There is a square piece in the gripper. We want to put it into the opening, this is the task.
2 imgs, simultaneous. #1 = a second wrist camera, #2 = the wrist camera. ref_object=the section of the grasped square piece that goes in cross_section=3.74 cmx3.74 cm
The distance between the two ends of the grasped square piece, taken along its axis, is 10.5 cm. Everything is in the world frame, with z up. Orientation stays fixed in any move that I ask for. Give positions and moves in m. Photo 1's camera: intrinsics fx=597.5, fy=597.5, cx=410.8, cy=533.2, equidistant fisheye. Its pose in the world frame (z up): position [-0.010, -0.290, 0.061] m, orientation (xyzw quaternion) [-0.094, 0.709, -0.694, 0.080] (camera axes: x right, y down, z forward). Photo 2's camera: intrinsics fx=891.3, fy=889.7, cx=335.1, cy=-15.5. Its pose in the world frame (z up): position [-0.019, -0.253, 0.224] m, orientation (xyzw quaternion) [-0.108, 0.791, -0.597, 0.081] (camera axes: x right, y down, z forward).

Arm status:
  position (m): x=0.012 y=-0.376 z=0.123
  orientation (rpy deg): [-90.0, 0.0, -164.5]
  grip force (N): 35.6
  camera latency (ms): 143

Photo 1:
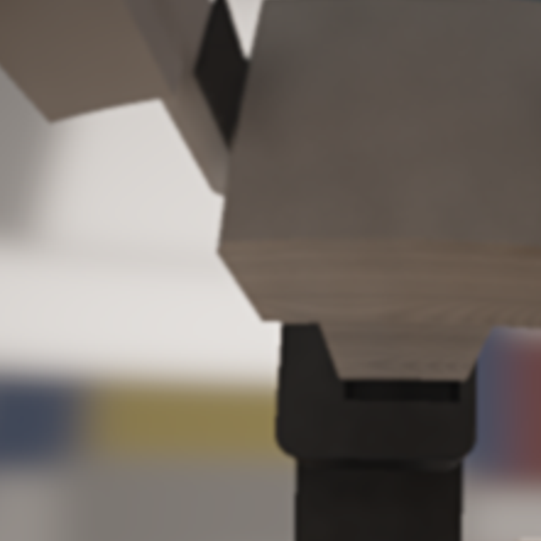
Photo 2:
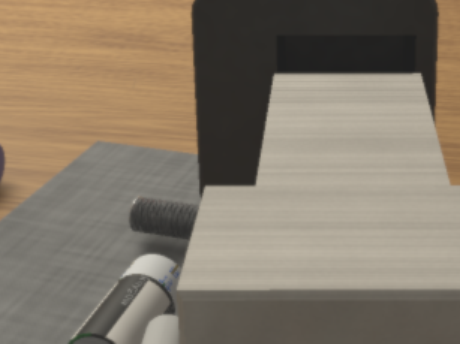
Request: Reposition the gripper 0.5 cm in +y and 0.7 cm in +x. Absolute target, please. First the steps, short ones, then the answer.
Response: Now at x=0.012 y=-0.376 z=0.123
Move by x=0.007 y=0.005 z=0.000
x: 0.012 + 0.007 = 0.019
y: -0.376 + 0.005 = -0.371
z: 0.123 + 0.000 = 0.123
Final answer: x=0.019 y=-0.371 z=0.123

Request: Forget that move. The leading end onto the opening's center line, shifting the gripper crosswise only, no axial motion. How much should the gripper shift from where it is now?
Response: x=0.000 y=0.000 z=0.000
